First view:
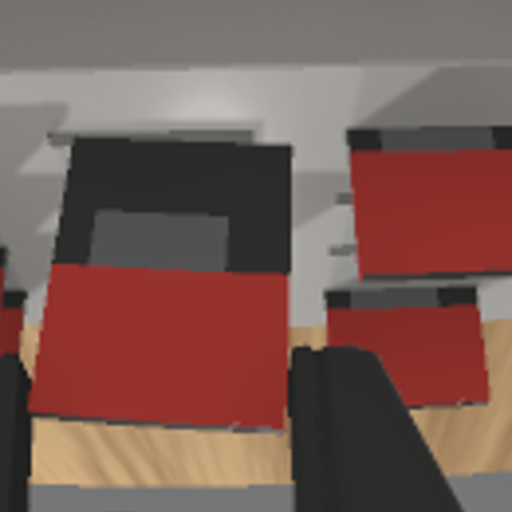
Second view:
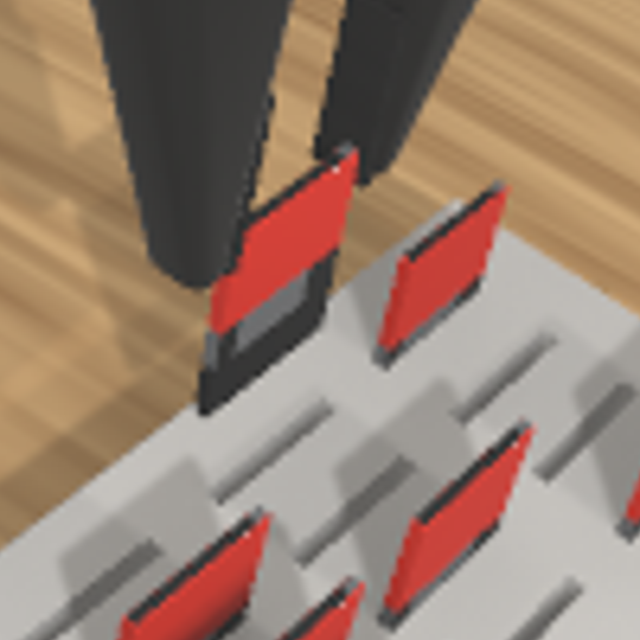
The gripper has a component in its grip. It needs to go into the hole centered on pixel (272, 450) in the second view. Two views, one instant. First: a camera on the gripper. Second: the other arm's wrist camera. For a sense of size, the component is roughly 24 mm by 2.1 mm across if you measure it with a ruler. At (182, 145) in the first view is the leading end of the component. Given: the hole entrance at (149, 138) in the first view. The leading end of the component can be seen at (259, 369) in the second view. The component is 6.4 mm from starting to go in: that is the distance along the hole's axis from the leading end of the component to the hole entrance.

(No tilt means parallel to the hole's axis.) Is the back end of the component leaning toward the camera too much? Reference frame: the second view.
Yes
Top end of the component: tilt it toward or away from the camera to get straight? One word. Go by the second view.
away
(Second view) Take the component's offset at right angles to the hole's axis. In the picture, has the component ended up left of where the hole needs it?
Yes
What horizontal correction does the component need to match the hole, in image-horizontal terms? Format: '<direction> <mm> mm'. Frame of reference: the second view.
right 4.2 mm
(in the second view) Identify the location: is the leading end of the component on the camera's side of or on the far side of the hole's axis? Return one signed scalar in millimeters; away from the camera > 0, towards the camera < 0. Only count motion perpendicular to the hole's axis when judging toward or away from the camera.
+7.6
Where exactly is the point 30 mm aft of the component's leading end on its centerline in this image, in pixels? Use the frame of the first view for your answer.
(157, 405)
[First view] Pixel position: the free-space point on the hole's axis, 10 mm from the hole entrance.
(145, 209)
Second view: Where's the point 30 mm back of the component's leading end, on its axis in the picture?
(291, 202)
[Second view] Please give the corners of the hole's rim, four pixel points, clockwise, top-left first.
(204, 493), (321, 397), (337, 409), (221, 505)
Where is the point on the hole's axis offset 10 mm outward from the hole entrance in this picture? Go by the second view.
(285, 397)
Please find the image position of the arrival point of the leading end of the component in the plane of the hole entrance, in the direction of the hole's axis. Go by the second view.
(251, 402)
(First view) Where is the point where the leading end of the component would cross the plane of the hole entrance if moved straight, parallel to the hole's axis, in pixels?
(184, 99)
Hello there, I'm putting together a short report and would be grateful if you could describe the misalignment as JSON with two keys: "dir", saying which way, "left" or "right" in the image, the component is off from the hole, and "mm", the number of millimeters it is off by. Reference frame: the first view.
{"dir": "right", "mm": 3.8}
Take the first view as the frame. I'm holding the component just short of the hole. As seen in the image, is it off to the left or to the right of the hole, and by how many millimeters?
To the right, 3.8 mm
